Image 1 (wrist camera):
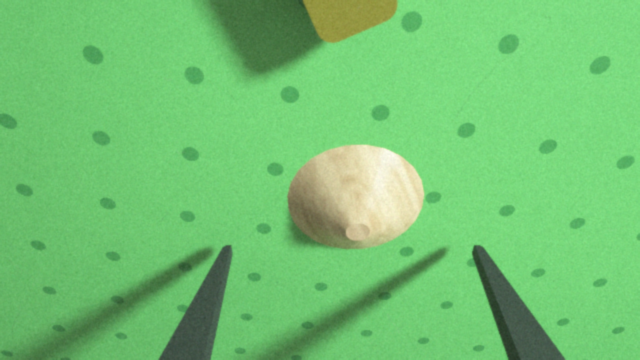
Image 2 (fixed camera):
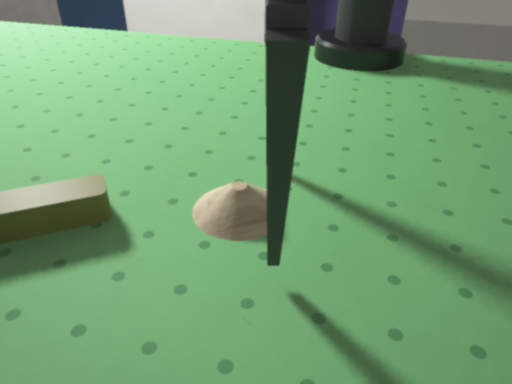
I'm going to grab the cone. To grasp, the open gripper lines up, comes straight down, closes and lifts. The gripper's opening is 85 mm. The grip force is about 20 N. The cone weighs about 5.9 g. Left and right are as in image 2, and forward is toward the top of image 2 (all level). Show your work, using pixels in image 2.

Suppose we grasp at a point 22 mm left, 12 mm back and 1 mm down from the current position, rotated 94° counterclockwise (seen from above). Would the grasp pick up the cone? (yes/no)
Open fingertips: [132, 219] and [316, 215]
Their height above the table: 5 mm
Way in: clear.
The fingers overlap it by 5 mm from their tips.
They meet a corner or a slope.
That's too steep for friction to hold.
Answer: no
